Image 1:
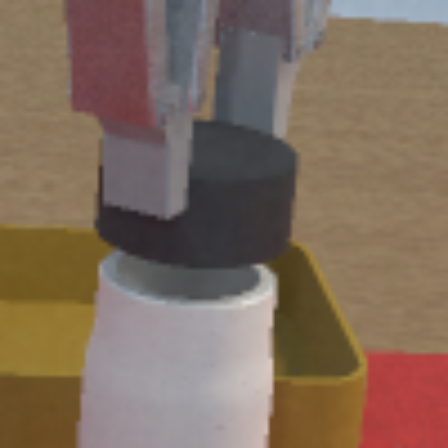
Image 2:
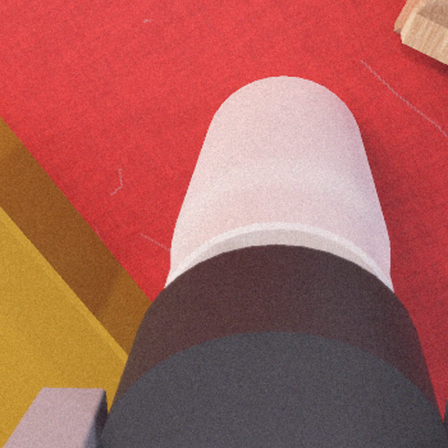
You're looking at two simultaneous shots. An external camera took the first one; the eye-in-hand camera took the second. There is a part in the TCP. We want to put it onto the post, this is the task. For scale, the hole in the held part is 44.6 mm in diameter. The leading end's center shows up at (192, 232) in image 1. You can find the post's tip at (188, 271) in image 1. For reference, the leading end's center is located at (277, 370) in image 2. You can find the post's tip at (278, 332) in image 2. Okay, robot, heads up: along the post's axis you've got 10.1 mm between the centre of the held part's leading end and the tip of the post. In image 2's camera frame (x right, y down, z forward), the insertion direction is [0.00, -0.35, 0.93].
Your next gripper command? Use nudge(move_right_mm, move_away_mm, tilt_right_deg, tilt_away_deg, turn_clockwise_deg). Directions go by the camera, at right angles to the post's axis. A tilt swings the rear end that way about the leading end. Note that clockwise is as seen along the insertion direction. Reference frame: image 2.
nudge(0.0, 0.0, 0, 0, 0)
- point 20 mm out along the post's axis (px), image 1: (195, 194)
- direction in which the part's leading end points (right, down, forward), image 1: [-0.10, 0.97, 0.22]
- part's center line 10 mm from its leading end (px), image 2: (276, 414)
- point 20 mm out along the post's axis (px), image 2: (276, 414)
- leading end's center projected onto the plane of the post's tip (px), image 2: (278, 332)
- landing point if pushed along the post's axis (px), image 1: (188, 271)
